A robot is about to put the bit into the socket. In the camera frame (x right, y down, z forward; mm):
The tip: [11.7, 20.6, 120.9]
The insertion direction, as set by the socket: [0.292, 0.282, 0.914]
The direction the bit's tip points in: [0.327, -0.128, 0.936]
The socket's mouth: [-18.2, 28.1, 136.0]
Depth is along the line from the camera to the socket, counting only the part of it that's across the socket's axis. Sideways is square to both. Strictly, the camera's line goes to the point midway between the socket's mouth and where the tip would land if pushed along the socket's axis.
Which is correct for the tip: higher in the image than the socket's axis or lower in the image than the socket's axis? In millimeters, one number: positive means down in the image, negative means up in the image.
-14

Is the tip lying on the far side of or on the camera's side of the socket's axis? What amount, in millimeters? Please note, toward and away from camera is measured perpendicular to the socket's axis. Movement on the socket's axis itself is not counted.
camera's side, 31 mm

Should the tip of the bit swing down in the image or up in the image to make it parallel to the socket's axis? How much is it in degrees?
down, 23.3°
